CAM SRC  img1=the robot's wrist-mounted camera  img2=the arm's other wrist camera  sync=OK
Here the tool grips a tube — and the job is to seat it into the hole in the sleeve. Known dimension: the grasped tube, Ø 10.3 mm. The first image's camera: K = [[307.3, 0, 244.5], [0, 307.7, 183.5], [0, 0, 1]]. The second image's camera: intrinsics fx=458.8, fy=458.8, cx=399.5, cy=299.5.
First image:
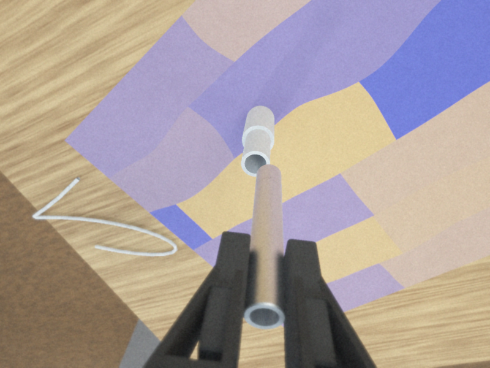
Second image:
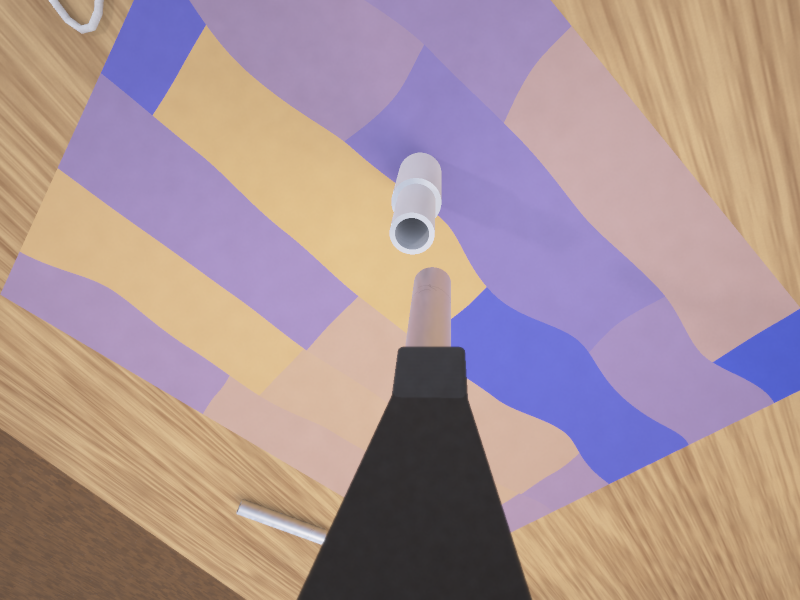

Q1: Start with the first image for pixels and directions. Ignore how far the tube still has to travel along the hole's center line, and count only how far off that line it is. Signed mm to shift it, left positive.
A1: 6.3 mm

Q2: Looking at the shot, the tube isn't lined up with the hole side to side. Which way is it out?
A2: Right

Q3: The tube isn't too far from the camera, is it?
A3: No, it isn't.

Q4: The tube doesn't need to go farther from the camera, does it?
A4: Yes, it does.

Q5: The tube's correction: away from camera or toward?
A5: Away from the camera.
